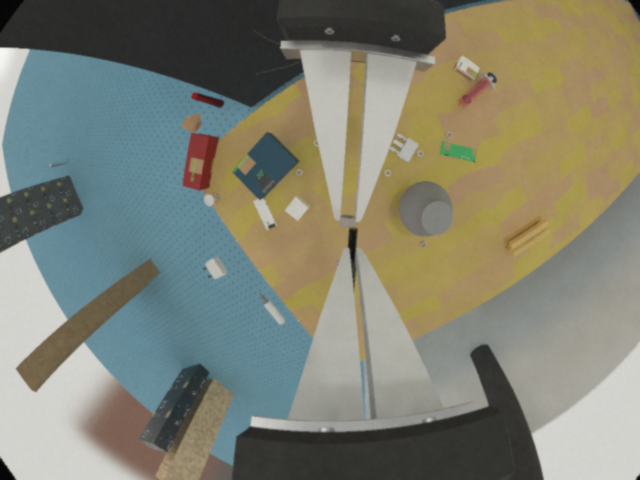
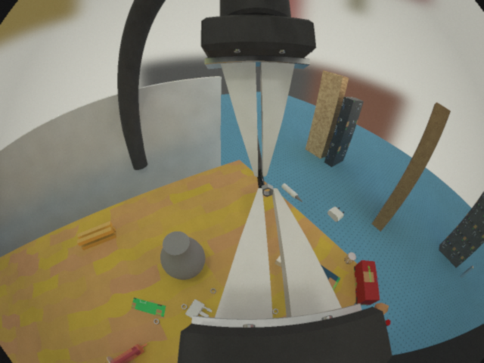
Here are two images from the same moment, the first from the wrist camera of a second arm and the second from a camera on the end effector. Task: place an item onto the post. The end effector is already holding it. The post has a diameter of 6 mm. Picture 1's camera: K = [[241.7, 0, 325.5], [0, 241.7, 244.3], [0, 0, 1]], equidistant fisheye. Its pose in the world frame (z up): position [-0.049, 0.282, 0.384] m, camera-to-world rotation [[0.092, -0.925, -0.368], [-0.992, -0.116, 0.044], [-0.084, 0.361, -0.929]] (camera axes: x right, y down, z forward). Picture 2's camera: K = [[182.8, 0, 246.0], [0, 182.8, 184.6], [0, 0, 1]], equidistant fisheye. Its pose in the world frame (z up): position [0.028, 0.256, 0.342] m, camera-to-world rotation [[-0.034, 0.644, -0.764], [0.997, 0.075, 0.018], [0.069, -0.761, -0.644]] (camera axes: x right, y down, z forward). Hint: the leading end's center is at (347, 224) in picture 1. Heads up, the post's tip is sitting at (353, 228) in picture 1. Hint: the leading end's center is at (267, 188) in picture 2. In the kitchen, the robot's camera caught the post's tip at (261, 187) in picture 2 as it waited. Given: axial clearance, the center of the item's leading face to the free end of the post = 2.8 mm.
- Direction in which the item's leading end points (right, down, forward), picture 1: [-0.06, 0.93, 0.37]
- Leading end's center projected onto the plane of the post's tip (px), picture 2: (266, 186)
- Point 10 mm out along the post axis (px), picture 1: (354, 213)
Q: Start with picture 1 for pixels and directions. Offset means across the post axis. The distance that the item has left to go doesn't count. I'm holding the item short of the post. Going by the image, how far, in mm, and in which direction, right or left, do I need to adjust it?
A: 4 mm, right
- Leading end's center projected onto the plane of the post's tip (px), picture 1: (346, 228)
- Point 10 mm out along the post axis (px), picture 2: (262, 195)
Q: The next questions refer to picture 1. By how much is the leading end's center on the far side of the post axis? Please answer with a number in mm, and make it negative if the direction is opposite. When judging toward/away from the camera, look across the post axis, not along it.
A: -2
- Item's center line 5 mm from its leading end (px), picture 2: (267, 192)
